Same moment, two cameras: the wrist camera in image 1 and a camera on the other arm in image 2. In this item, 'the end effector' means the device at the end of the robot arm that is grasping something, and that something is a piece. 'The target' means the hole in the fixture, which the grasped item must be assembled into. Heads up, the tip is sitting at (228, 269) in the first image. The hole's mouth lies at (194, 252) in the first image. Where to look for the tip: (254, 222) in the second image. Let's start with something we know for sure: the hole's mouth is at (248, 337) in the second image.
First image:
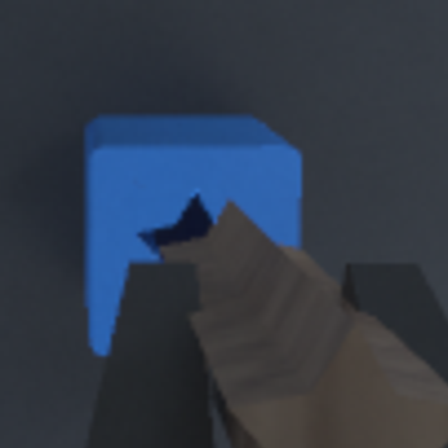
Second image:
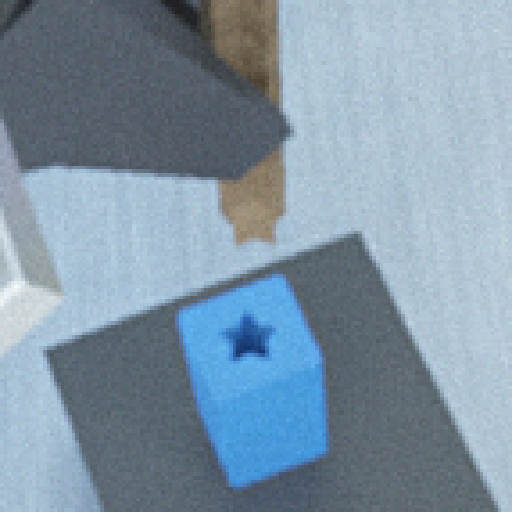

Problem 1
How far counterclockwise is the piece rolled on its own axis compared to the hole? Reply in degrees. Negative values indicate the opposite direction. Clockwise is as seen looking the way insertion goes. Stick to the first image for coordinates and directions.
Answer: -0.3

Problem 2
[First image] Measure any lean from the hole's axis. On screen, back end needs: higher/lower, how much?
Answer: Lower, 2.0°

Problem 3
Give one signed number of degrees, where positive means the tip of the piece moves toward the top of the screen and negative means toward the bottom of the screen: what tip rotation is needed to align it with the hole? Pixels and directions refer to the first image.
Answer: 2.0

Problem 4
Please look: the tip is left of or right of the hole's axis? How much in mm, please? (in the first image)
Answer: 0.2 mm right

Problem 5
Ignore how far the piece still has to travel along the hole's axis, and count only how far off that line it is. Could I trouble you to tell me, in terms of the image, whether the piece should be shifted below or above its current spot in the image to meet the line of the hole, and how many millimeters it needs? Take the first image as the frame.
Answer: Below, 3.5 mm

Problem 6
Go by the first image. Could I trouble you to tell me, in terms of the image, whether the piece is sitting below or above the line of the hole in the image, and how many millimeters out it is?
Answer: Above, 3.5 mm
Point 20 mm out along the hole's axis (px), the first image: (211, 289)
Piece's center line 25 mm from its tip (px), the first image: (263, 321)
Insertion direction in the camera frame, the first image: [0.04, -0.19, 0.98]
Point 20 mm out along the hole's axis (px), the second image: (238, 273)
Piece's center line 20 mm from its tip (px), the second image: (248, 140)
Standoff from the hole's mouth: 32.0 mm
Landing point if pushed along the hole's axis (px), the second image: (268, 331)
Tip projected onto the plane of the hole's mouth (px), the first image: (197, 213)

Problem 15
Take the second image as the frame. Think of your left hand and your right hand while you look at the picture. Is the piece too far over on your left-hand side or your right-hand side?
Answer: It's too far over on the right-hand side.

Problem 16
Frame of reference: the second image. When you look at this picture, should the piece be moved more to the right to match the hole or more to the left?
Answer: left
